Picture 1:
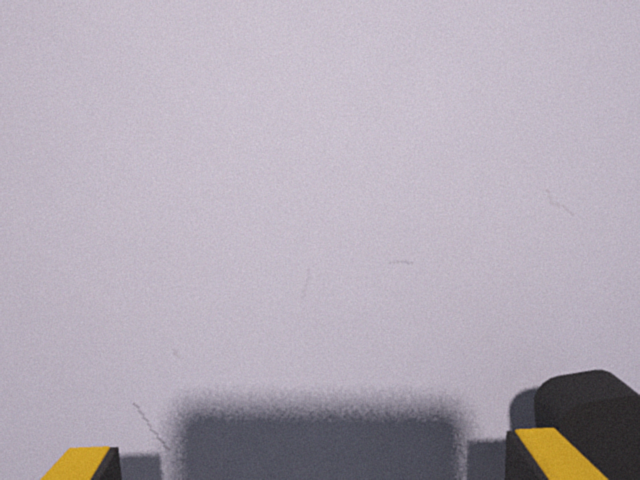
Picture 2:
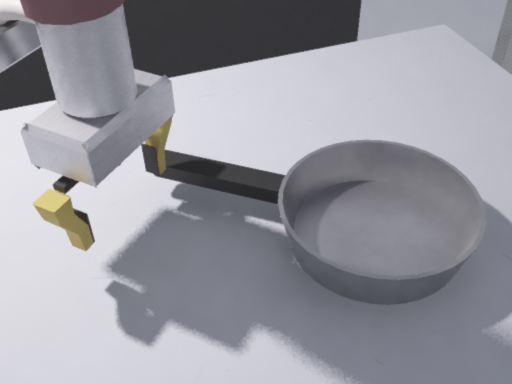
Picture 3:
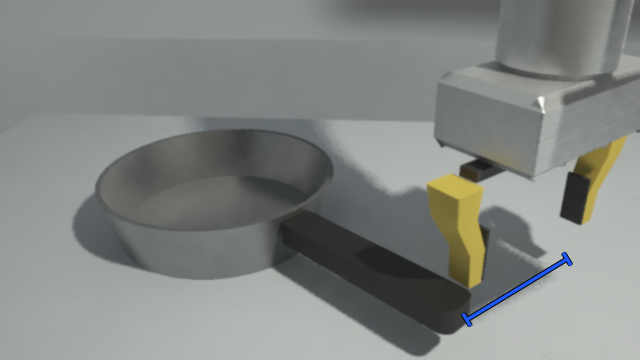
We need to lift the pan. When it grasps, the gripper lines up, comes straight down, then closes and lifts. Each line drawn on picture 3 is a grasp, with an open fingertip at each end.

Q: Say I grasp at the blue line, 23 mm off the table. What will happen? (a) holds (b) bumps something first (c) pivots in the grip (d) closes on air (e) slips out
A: b
